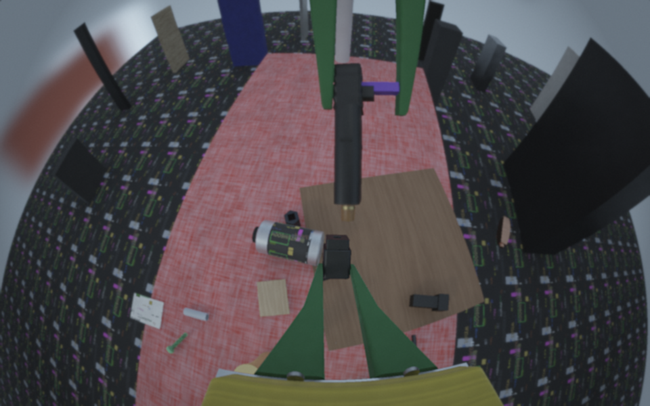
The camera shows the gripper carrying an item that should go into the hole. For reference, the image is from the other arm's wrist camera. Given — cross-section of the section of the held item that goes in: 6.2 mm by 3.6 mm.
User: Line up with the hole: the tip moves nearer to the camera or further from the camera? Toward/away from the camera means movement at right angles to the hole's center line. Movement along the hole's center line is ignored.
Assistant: further
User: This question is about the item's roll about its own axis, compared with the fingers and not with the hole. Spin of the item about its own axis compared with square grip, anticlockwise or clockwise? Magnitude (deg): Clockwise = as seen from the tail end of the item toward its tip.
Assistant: clockwise, 12 degrees
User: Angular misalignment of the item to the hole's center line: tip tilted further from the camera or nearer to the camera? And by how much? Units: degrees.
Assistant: further, 4 degrees
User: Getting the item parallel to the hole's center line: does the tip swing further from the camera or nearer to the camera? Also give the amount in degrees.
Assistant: nearer, 4 degrees
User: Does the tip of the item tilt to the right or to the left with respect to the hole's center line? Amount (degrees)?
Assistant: right, 2 degrees
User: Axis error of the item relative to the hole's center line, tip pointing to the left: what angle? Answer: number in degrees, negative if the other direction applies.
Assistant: -2
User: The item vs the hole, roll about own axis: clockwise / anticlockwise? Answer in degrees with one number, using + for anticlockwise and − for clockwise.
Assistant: -13
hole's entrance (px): [337, 237]
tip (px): [348, 219]
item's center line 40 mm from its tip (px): [348, 79]
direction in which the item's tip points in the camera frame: [-0.01, 0.99, 0.12]
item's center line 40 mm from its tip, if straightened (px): [352, 82]
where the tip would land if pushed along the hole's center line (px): [343, 287]
